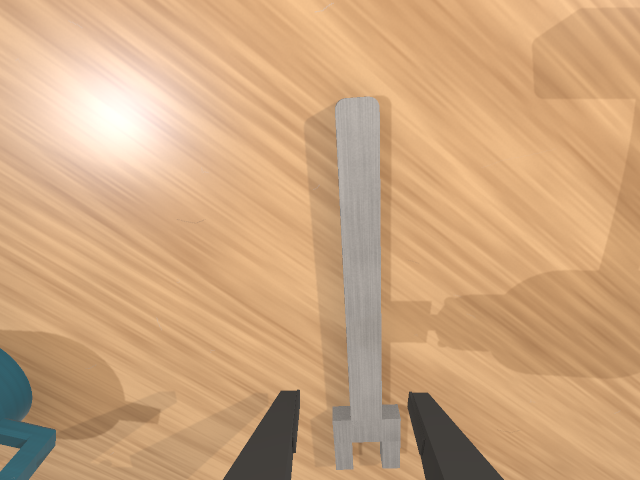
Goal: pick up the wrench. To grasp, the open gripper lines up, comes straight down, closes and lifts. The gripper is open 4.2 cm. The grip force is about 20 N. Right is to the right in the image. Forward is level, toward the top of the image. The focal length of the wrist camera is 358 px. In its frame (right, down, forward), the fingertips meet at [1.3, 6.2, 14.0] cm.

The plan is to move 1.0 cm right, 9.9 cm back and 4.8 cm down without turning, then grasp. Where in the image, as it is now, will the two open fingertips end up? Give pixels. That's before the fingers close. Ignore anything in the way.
[325, 460] and [393, 461]

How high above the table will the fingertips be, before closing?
0.6 cm

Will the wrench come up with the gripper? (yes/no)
no
